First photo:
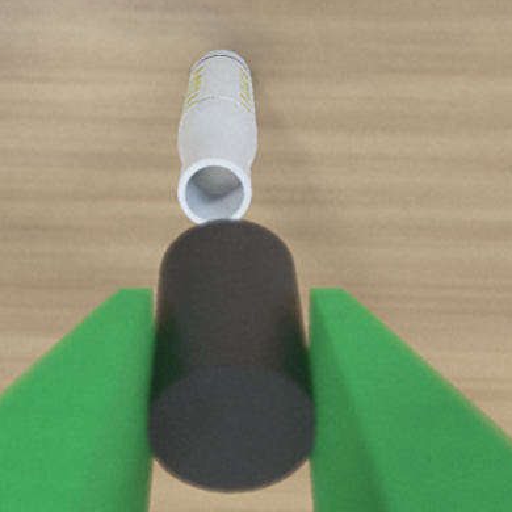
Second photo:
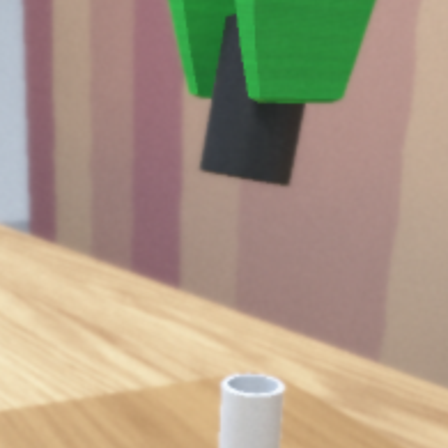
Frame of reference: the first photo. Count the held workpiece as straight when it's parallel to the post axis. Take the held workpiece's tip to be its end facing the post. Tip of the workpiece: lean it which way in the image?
Right

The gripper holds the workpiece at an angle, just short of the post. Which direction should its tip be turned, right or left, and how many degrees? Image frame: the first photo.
Right, 2 degrees

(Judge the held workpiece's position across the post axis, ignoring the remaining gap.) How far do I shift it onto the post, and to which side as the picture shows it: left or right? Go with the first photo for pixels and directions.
2.2 mm to the left

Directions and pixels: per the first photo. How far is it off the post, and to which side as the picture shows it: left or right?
2.2 mm to the right

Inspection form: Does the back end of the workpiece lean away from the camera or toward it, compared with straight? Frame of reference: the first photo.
The back end leans 10° away from the camera.

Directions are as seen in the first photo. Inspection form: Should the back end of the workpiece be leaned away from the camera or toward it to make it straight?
The back end should be leaned 10° toward the camera.

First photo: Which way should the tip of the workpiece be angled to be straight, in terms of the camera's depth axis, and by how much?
Away from the camera, 10°

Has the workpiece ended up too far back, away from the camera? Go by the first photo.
No
